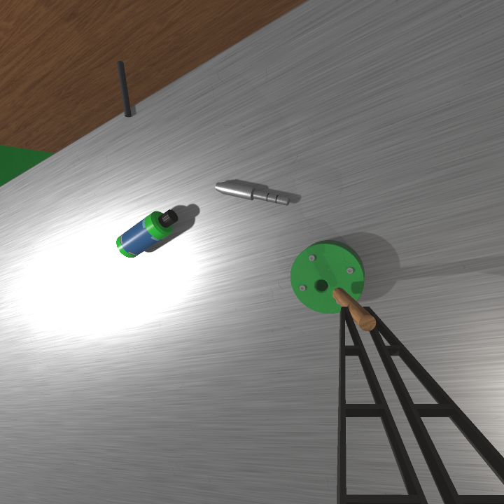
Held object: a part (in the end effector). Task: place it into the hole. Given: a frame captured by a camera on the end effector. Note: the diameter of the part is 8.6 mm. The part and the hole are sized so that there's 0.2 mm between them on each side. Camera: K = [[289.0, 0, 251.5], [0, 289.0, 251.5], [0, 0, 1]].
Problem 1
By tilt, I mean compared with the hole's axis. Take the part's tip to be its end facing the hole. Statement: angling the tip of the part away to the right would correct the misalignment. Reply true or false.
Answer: true
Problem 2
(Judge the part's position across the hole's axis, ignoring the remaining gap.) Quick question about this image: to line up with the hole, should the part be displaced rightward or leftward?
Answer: It should be displaced leftward.
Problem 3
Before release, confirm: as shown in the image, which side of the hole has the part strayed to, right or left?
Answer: Right
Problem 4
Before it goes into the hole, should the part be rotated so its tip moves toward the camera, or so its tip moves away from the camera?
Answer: It should be rotated so its tip moves toward the camera.
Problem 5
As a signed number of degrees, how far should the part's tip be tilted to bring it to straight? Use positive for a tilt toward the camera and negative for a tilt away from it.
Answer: +8°
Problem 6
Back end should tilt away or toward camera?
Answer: away
